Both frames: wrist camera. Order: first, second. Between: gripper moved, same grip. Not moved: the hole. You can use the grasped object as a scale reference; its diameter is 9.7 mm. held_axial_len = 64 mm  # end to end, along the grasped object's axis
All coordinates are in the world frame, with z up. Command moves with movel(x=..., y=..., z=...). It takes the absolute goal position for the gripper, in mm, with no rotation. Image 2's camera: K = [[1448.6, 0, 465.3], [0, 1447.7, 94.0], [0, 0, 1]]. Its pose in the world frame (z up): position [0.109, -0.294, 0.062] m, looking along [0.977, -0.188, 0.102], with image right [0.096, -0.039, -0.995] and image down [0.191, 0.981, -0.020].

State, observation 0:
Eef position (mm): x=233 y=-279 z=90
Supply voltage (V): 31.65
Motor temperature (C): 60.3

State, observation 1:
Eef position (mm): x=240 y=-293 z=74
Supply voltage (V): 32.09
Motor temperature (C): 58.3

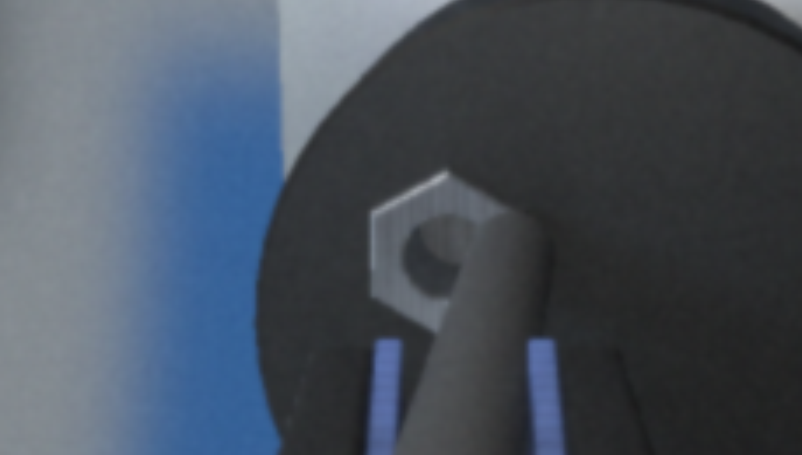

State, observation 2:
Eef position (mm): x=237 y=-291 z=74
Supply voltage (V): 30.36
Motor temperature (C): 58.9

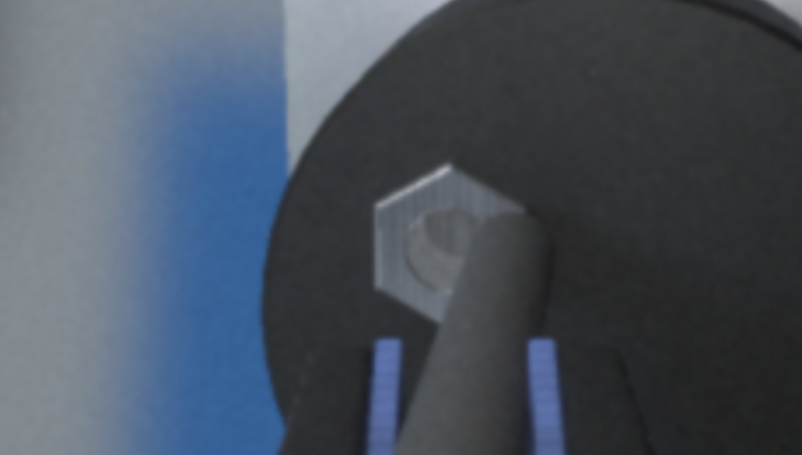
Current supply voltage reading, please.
30.36 V
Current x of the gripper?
237
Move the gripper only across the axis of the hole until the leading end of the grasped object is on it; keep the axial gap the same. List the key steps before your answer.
Now at x=237 y=-291 z=74
Move by x=0 y=1 z=7
x: 237 + 0 = 237
y: -291 + 1 = -290
z: 74 + 7 = 81
Answer: movel(x=237, y=-290, z=81)
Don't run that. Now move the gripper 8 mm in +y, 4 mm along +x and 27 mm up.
movel(x=241, y=-283, z=101)
